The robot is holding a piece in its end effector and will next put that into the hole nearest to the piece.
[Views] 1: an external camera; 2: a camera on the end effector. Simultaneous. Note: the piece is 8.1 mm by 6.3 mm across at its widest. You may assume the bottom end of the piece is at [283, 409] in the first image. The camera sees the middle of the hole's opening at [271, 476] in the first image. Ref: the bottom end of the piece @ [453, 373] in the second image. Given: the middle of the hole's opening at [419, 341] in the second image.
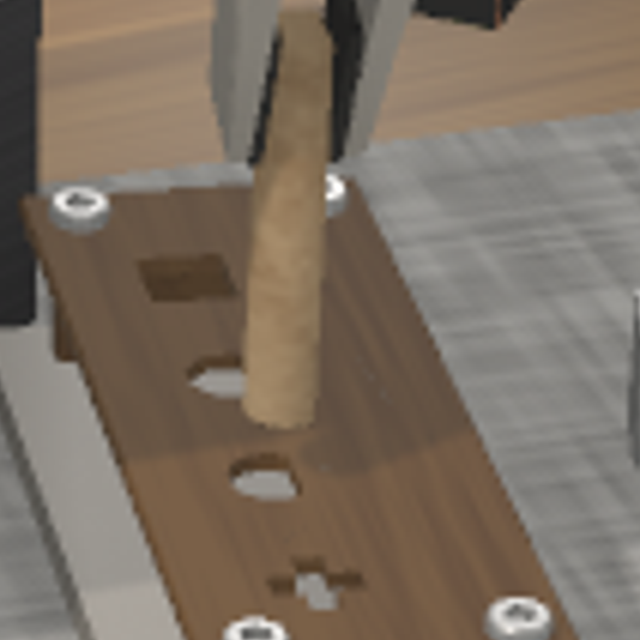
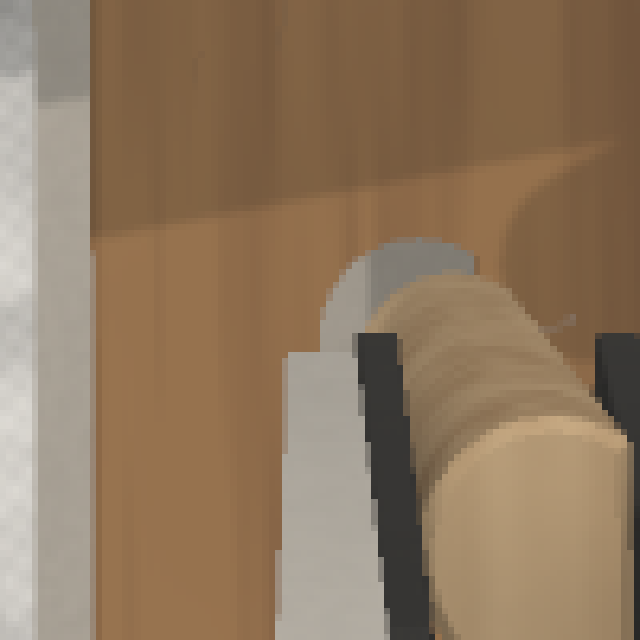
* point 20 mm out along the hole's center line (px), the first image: [279, 296]
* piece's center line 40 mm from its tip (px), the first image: [301, 36]
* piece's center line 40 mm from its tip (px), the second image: [551, 553]
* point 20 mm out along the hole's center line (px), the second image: [454, 407]
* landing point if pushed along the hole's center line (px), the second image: [440, 349]
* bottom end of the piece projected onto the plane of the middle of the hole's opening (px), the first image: [280, 477]
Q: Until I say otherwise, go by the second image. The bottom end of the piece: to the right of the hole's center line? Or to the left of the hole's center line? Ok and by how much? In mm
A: right, 1 mm
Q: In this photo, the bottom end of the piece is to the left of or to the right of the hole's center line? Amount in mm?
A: right, 1 mm
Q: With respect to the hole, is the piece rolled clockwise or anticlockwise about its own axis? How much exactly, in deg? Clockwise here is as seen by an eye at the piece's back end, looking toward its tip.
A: clockwise, 0.5 degrees
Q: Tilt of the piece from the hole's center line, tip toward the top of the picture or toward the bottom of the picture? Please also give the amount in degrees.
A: 0.0 degrees
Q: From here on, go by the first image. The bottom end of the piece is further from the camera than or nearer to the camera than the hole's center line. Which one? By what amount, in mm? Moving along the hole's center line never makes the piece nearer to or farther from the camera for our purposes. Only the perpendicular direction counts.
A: 0 mm
